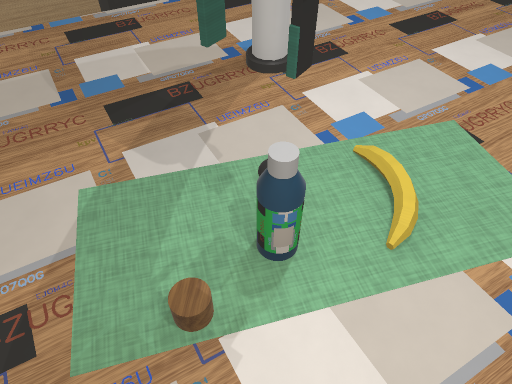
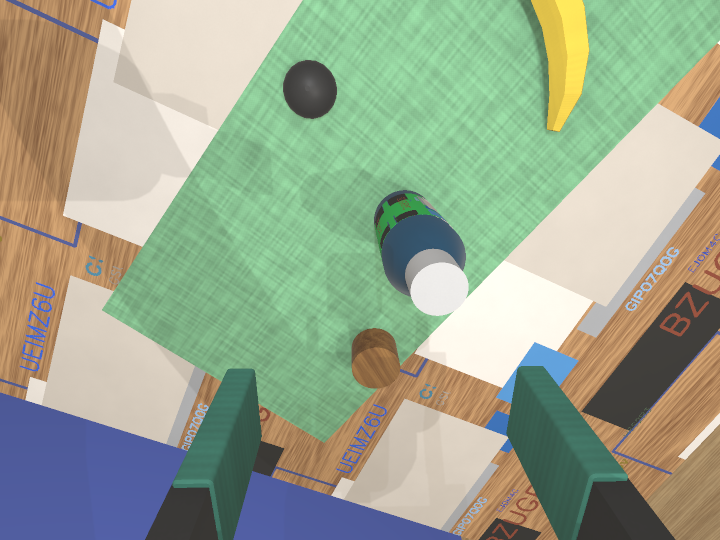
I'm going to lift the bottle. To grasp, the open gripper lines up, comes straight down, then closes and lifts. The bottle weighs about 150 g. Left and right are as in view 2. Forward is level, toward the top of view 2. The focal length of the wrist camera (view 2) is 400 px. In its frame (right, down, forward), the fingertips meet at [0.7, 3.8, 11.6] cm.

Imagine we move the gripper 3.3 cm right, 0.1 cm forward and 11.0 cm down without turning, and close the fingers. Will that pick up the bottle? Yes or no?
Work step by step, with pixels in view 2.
Open fingertips: [362, 265] and [495, 265]
Their height above the table: 11.1 cm
Way in: clear.
The fingers overlap it by 2.8 cm from their tips.
Width at the pads: 3.2 cm
Once gripped, the pads press on it about 30° from head-on.
Weight: about 150 g
Center of mass: [414, 241], 0.2 cm horizontally from the middle of where it's gripped
The pads can hold that.
Answer: Yes

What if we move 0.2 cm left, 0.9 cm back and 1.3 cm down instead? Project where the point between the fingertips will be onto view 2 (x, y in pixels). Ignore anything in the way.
[376, 398]

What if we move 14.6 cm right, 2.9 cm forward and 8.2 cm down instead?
[688, 229]

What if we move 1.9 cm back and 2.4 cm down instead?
[379, 401]

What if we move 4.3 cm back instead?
[382, 509]

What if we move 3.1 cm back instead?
[383, 481]

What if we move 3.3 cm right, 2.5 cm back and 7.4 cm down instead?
[439, 342]

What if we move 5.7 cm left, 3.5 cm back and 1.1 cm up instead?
[191, 529]

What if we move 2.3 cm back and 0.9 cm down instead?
[381, 441]
